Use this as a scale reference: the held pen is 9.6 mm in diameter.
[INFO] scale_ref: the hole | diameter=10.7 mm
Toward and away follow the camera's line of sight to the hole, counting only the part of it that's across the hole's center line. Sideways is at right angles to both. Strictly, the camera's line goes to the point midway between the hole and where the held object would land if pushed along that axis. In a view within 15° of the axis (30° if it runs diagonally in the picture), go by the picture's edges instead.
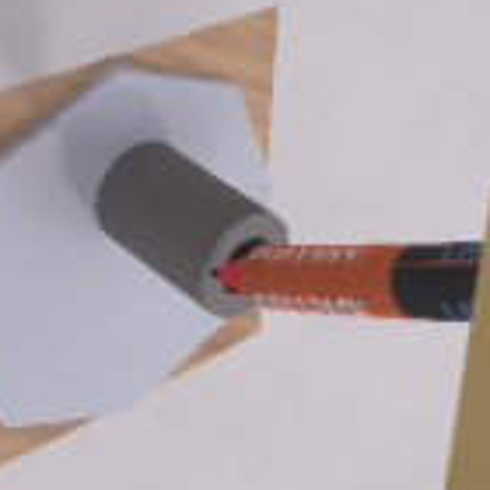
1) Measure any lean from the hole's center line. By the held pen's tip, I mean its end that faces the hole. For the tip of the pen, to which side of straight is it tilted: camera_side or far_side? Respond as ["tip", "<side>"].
["tip", "far_side"]
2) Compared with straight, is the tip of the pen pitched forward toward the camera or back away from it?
The tip is pitched back away from the camera.
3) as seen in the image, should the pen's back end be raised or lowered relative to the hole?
it should be lowered.
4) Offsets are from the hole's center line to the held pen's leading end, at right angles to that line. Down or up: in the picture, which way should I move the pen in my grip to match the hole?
up
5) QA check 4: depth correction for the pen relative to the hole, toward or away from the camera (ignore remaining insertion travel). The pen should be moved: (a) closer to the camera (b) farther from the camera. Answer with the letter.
b
